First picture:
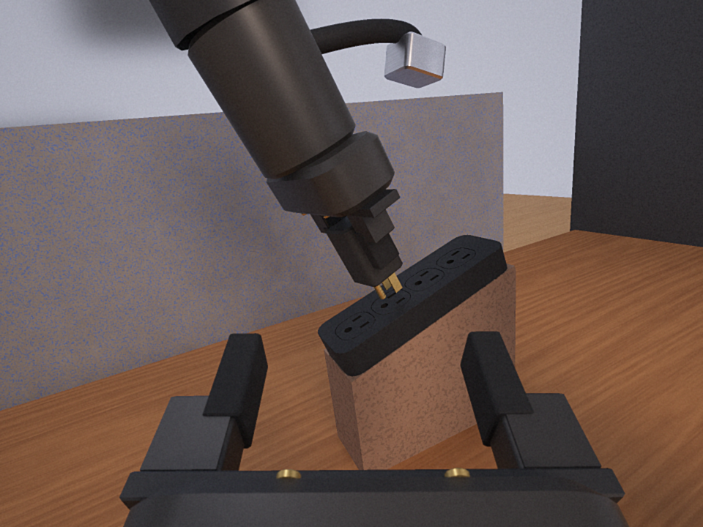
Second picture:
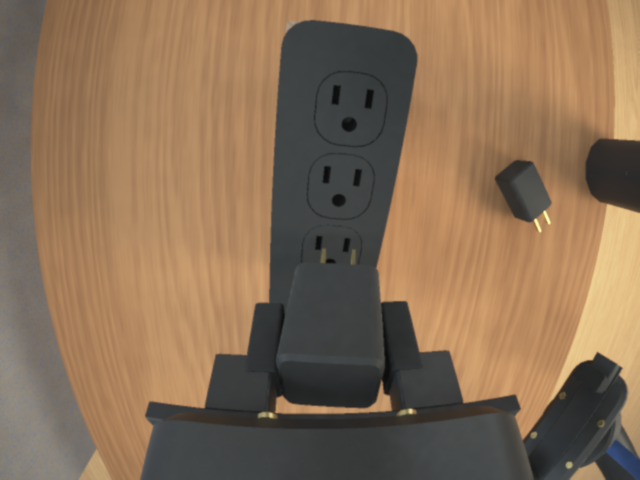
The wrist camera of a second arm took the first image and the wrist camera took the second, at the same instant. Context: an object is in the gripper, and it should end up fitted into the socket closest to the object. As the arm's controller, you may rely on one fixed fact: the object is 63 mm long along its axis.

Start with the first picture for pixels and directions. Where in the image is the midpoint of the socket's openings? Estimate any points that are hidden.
[390, 301]

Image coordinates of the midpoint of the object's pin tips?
[389, 293]

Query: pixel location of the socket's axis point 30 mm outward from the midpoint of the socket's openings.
[376, 268]

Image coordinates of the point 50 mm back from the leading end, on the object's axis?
[357, 236]

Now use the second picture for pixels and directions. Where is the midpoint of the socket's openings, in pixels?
[331, 253]

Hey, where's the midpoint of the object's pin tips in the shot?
[338, 263]

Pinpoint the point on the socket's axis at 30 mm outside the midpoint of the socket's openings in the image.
[334, 296]

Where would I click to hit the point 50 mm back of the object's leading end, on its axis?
[331, 355]

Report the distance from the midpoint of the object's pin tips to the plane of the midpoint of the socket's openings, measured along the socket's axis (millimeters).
8.4 mm

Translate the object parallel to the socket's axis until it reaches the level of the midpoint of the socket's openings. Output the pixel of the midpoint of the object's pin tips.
[337, 253]

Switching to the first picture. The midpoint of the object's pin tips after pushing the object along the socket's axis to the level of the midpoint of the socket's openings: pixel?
[393, 302]

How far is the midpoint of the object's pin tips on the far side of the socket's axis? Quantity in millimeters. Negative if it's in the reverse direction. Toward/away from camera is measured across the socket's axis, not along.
-2.4

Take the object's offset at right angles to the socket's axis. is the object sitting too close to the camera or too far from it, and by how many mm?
too close to the camera, 2.4 mm

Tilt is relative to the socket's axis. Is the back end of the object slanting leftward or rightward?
It slants leftward.

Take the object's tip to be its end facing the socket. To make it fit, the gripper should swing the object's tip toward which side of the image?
Left

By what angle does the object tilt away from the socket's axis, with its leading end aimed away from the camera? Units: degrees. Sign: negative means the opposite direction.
-4

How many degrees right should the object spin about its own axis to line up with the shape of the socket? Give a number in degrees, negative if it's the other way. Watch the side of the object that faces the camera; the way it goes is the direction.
-6

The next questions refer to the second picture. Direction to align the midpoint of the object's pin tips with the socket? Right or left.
Left

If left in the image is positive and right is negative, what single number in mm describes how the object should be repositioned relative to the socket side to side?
+2.8 mm
